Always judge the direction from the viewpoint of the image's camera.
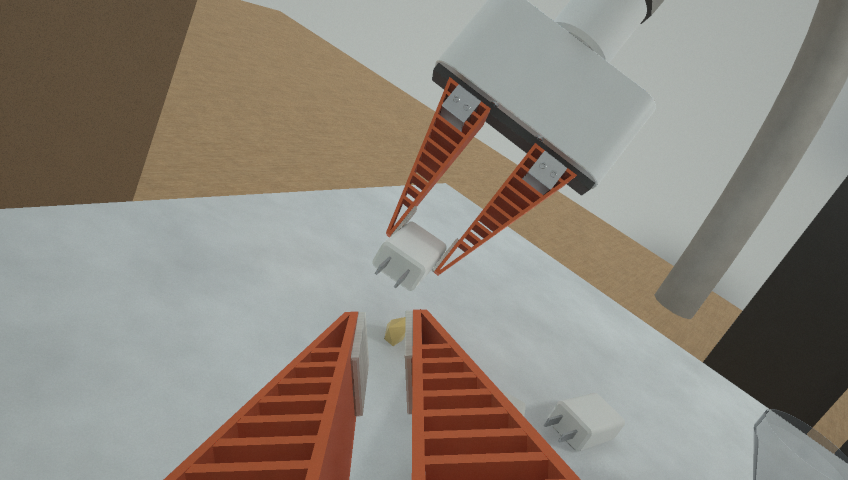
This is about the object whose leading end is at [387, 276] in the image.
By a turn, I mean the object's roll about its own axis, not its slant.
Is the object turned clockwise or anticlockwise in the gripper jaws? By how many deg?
5° anticlockwise
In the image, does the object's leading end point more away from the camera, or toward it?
Toward
